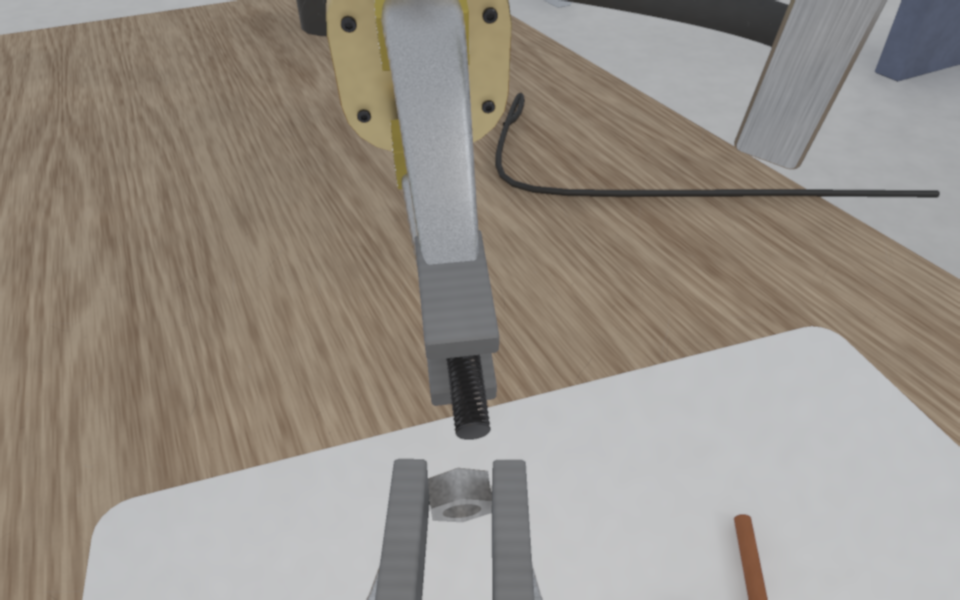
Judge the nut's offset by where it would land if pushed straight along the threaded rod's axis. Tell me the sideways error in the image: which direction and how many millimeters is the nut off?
Left, 4.4 mm
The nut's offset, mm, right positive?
-4.4 mm
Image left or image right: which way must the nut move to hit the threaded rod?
Image right
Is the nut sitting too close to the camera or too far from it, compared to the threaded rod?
Too far
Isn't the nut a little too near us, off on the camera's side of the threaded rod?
No
